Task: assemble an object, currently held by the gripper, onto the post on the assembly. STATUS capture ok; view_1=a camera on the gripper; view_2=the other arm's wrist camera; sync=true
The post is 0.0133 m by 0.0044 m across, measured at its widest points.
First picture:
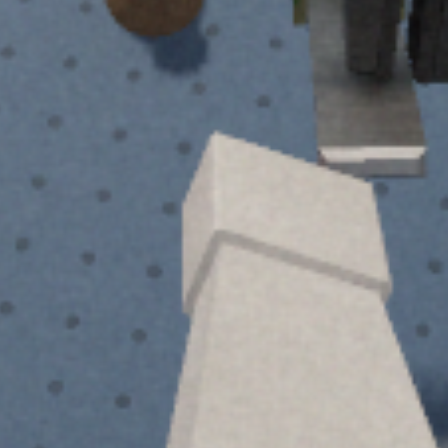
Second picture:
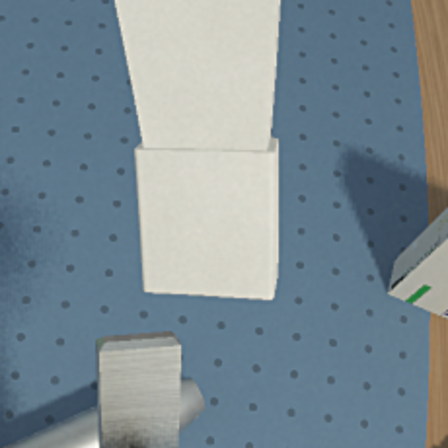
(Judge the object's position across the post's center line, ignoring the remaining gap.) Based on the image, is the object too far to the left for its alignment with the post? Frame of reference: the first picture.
Yes

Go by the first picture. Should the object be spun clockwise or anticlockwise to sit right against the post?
anticlockwise

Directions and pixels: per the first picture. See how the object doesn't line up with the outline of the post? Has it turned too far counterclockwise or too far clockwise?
clockwise

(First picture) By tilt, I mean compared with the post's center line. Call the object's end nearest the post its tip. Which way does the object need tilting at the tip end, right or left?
Right

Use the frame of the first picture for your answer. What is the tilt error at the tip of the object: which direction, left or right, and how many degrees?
Left, 2°
